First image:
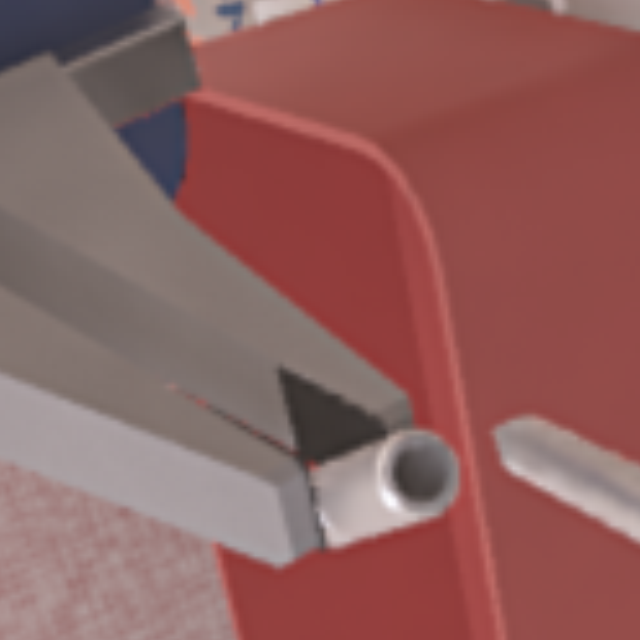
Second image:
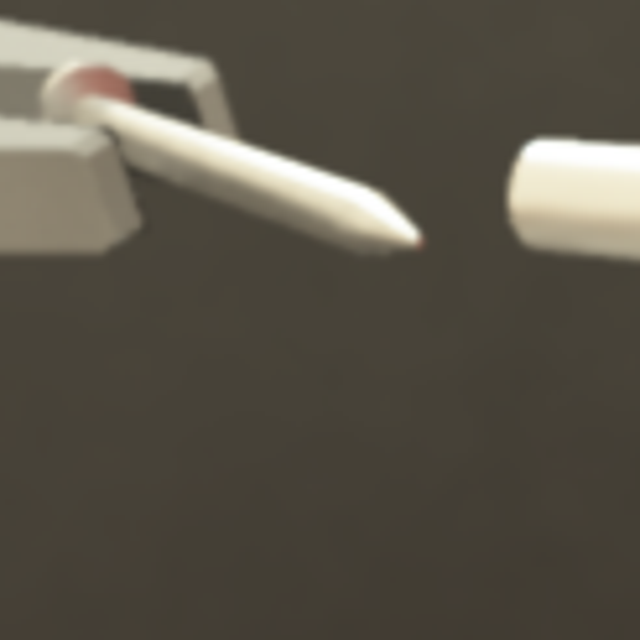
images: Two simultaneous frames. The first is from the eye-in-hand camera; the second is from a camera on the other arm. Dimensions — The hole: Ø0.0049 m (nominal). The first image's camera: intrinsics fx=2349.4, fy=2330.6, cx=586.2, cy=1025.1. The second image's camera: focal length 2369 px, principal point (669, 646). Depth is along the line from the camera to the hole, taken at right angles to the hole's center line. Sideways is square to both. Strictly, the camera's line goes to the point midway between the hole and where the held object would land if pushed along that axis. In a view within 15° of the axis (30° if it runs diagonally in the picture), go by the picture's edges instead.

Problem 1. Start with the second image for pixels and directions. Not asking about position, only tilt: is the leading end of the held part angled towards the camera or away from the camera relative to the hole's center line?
towards

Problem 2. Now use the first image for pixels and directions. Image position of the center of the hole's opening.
(420, 473)

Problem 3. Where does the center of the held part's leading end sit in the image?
(498, 430)

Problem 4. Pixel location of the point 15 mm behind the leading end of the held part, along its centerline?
(567, 466)

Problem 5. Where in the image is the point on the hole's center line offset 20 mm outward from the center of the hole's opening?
(503, 443)

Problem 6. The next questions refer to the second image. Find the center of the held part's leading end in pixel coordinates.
(419, 242)

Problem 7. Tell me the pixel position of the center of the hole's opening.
(538, 195)

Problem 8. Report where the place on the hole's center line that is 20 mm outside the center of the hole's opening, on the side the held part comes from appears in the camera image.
(323, 176)

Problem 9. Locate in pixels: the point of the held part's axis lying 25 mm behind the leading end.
(242, 177)

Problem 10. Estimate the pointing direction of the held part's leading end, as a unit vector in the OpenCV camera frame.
[0.63, 0.32, -0.71]

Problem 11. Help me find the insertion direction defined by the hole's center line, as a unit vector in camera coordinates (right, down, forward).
[0.82, 0.17, -0.54]

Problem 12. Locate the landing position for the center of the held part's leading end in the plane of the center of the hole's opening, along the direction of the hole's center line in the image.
(530, 253)

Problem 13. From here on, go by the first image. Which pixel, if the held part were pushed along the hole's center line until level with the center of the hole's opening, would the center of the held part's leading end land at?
(456, 446)

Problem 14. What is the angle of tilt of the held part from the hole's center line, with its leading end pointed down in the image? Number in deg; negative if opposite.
-16
